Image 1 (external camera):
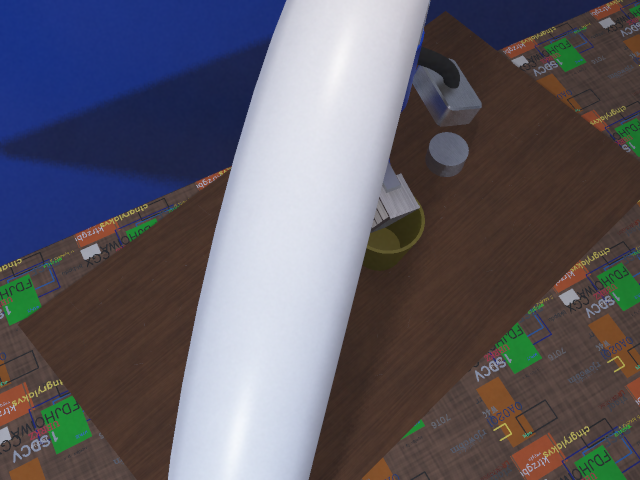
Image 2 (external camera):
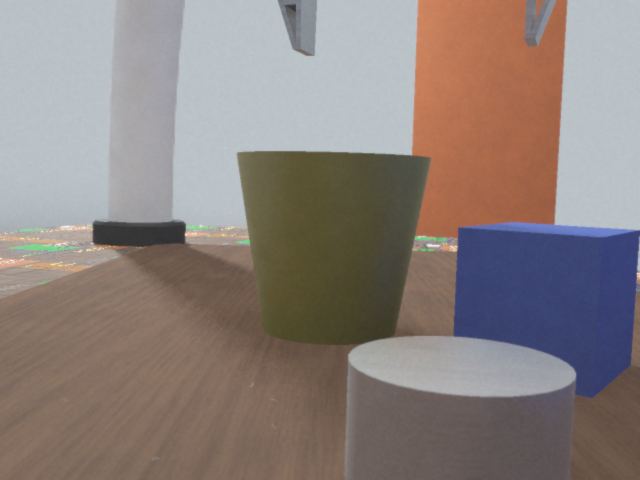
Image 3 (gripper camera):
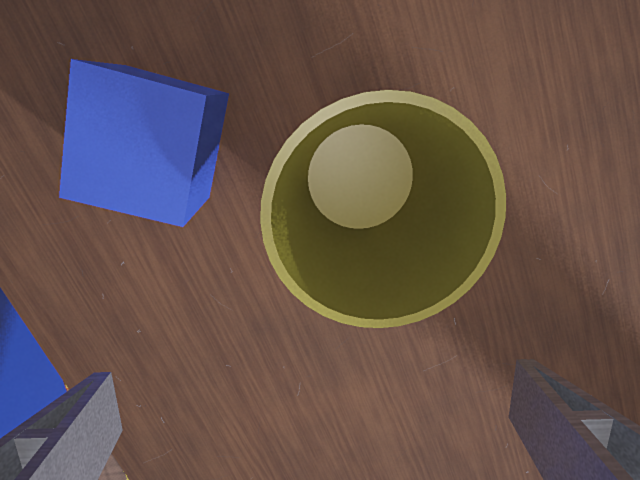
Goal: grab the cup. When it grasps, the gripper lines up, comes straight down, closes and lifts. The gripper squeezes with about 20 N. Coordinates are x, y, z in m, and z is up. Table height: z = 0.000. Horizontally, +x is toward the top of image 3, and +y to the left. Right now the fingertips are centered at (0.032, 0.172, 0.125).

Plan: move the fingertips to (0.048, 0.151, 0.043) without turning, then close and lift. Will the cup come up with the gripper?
Yes
